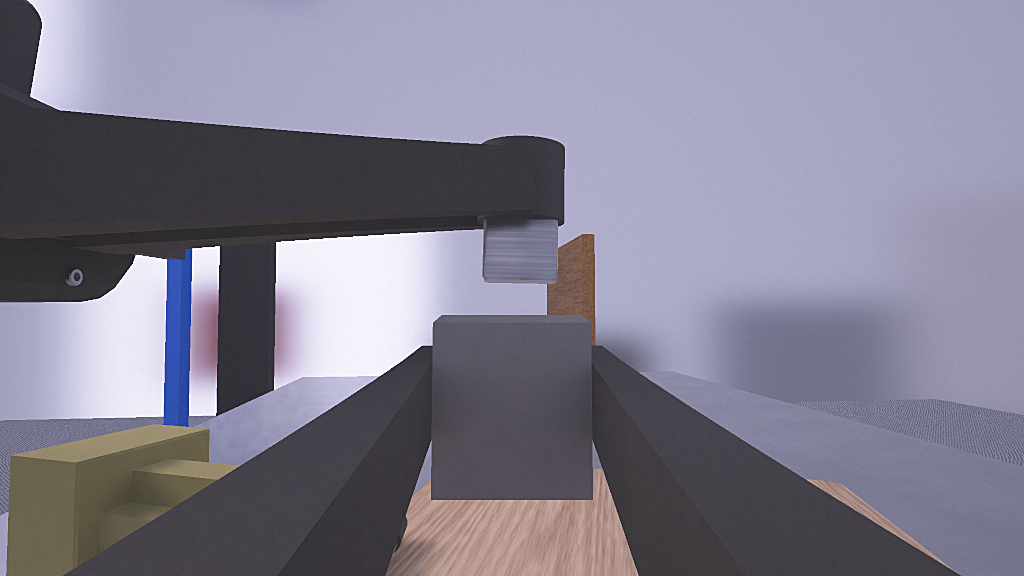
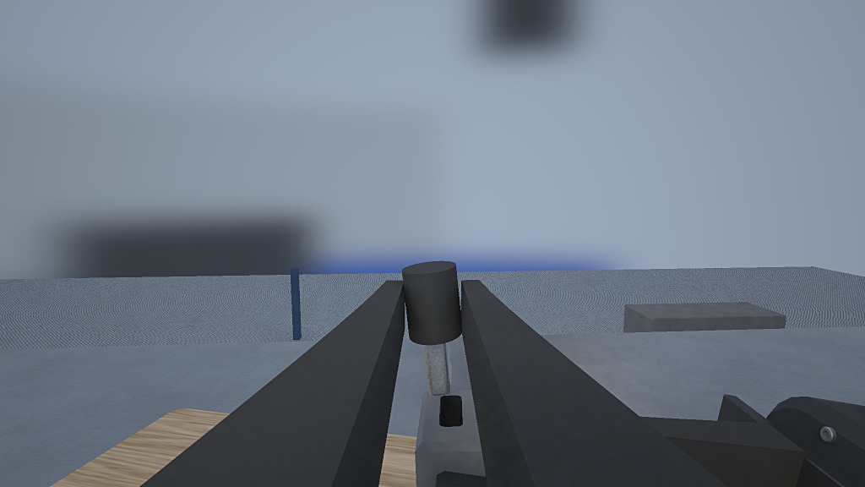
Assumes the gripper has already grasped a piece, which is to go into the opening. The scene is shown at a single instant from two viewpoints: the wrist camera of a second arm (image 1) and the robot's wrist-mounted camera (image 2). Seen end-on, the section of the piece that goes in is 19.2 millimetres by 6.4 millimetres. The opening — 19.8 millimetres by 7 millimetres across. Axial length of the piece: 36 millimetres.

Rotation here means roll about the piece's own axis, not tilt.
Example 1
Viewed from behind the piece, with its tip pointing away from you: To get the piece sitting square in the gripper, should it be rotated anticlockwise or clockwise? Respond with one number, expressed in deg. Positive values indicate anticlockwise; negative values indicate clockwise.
3
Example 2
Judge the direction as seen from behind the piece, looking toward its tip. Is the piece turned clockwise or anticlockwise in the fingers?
Clockwise
